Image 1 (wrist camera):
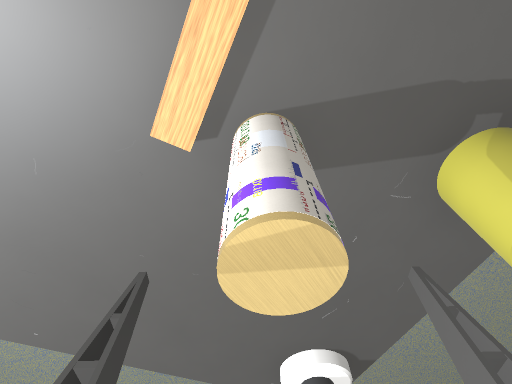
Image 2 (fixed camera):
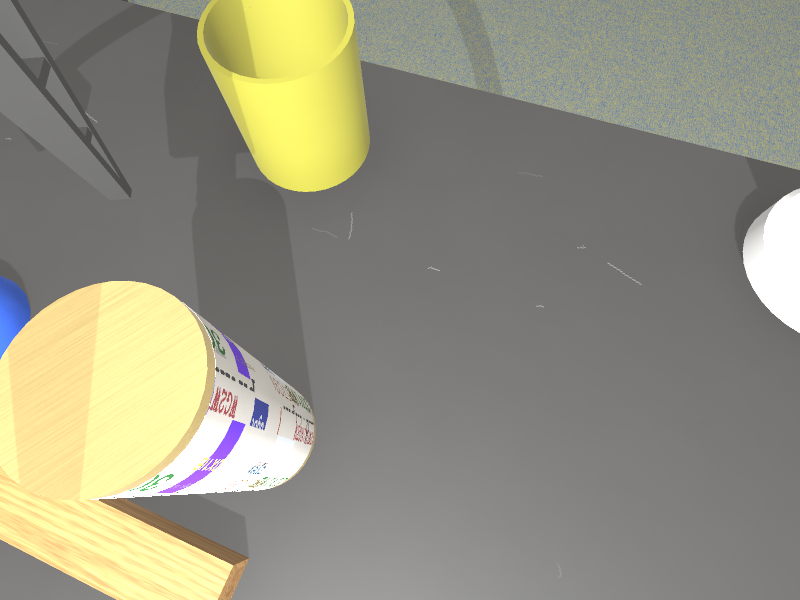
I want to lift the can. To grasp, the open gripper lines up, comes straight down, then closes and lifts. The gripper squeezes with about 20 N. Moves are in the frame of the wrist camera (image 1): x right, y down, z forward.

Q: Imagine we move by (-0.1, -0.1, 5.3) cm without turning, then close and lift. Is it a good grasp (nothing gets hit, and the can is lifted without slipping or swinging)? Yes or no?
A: No
